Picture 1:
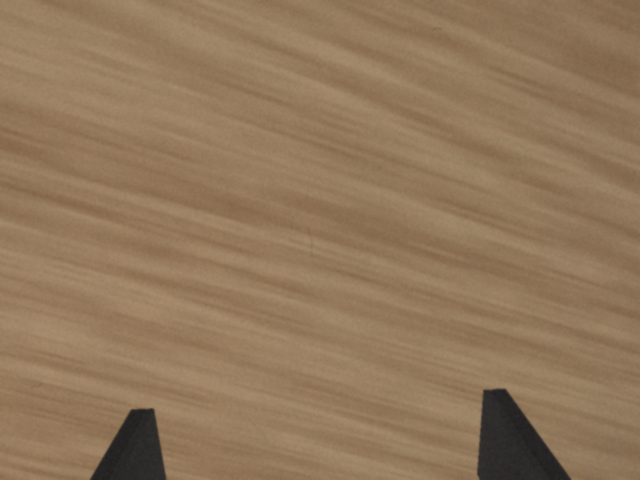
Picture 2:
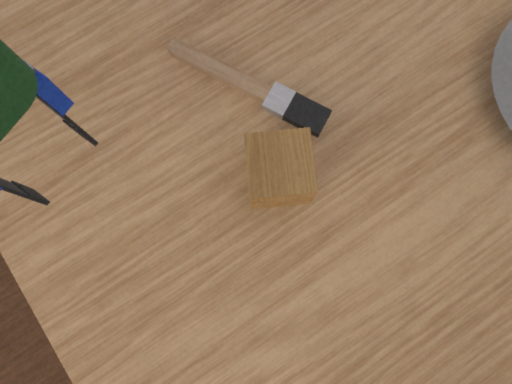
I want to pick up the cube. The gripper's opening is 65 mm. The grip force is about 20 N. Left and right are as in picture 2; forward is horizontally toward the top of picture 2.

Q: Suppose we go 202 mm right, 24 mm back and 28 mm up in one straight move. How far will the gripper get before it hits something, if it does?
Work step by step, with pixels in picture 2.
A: Path of the gripper's tip: [65, 167] to [281, 185]
Height above the table: 69 mm to 97 mm
Nothing is in the way.
Answer: All the way
